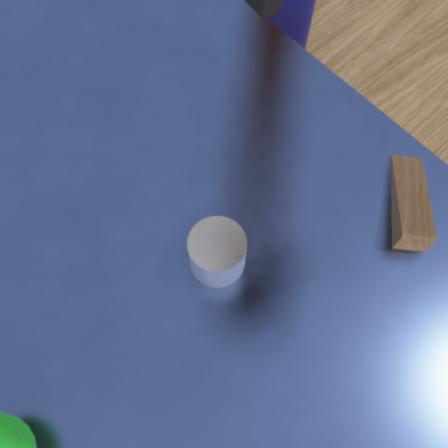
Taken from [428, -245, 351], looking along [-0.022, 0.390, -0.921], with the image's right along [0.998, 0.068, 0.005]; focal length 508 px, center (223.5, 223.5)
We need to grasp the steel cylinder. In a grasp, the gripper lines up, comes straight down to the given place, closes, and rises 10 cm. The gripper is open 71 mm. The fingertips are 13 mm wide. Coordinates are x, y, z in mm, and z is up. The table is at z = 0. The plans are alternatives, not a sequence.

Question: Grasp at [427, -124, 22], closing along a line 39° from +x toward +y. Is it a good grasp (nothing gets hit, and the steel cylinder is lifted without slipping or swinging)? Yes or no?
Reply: Yes

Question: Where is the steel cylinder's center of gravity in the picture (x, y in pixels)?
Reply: [217, 252]

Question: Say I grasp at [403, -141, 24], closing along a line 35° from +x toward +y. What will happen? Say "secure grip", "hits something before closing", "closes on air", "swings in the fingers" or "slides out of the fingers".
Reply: hits something before closing

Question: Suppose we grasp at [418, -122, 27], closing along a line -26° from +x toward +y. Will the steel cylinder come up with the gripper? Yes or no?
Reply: Yes

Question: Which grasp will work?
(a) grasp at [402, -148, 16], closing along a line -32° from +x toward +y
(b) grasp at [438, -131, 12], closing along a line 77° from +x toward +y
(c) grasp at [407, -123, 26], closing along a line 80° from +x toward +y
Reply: (c)

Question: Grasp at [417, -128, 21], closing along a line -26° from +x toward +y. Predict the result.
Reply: It's held firmly, and lifts cleanly.

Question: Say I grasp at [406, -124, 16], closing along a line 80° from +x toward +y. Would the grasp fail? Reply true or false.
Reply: false

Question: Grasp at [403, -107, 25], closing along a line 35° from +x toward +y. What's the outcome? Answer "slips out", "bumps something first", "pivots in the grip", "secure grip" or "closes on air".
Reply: slips out

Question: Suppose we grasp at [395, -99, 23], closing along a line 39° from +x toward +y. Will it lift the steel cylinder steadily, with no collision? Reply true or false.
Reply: false

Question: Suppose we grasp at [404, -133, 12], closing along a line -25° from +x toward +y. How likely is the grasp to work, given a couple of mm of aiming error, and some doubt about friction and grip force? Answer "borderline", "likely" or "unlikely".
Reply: borderline

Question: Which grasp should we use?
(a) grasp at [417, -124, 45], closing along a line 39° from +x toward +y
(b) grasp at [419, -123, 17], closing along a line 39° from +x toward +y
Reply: (b)
